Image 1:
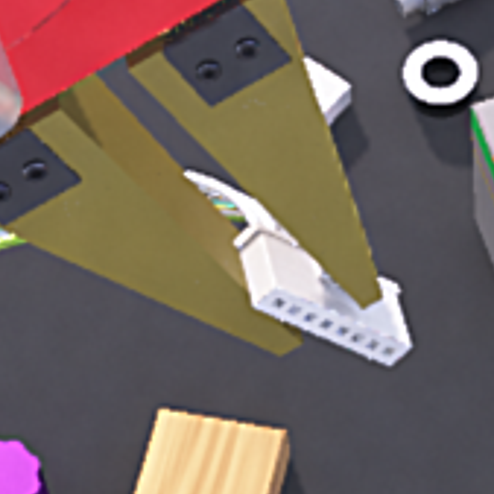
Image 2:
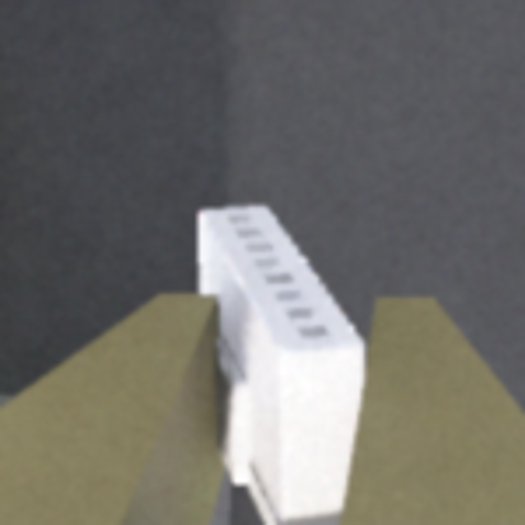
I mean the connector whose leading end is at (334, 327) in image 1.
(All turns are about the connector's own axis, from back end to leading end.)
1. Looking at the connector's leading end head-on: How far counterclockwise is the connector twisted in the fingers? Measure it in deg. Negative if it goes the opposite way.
+19
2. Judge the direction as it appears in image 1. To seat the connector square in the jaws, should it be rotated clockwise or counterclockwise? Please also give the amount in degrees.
Clockwise, 19°
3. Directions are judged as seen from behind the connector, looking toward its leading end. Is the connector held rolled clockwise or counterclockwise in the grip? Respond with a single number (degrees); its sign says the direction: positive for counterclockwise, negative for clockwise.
-19
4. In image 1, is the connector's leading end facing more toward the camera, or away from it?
Toward
